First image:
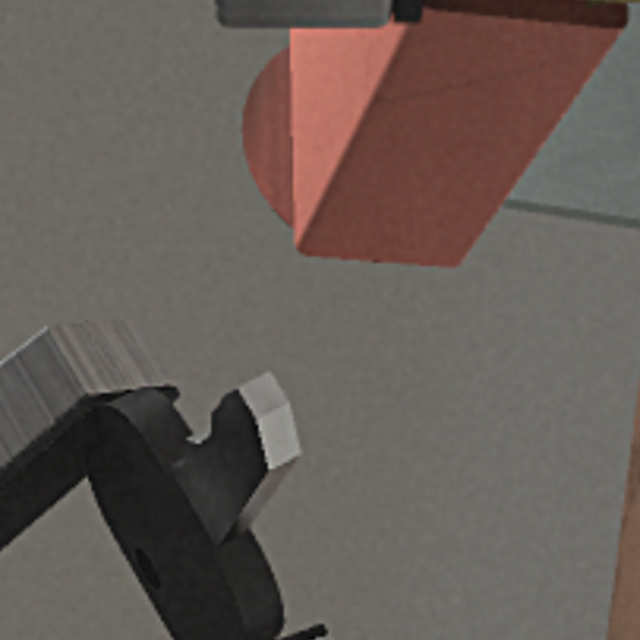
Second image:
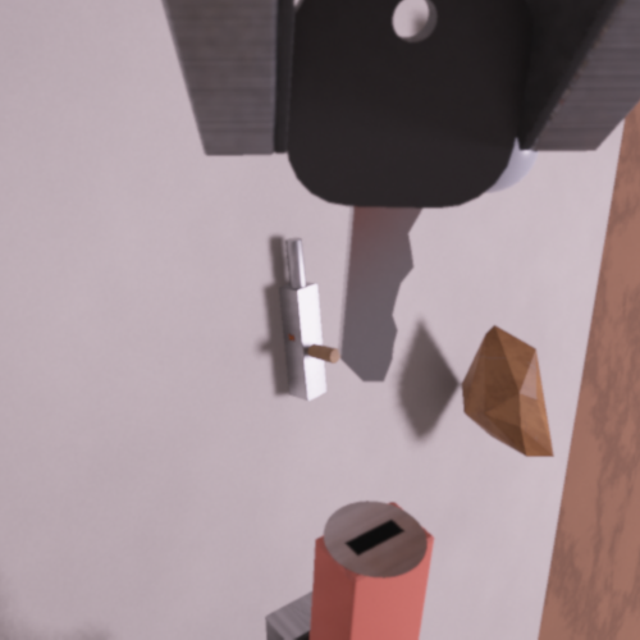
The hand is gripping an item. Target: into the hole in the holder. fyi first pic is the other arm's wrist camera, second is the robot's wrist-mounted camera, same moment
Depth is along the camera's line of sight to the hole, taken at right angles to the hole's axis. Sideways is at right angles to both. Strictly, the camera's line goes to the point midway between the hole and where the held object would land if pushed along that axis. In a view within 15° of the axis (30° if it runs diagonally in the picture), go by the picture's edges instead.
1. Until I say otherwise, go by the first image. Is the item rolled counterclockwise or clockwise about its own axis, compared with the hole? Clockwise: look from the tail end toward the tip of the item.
Clockwise
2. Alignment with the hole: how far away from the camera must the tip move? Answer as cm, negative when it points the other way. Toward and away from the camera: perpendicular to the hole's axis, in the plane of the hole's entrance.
0.3
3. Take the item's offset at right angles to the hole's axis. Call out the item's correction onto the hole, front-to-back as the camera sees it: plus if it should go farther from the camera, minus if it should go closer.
+3 mm
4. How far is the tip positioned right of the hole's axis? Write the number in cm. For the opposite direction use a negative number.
0.1
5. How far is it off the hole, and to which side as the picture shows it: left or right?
1 mm to the right
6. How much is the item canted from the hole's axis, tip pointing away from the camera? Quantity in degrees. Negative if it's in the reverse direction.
-1
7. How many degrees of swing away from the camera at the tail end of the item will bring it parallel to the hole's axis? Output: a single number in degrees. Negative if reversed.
-1
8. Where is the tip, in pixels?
(263, 395)
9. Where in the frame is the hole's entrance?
(372, 142)
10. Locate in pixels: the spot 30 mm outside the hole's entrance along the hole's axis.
(256, 363)
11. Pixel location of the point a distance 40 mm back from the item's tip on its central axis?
(165, 560)
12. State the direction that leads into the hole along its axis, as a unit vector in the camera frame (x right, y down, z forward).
[0.17, -0.38, -0.91]
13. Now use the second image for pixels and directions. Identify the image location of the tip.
(371, 375)
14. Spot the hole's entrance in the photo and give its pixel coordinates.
(375, 537)
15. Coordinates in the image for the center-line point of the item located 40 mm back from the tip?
(411, 15)
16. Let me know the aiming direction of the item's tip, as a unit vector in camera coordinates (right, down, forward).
[-0.04, 0.89, 0.45]
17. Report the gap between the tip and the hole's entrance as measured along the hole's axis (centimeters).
2.8 cm
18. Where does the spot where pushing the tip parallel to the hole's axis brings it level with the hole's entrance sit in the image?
(356, 547)
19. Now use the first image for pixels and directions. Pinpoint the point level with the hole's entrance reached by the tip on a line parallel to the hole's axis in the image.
(373, 197)
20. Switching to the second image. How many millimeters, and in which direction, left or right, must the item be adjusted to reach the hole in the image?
2 mm, right
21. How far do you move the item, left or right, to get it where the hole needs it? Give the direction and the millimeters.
2 mm right
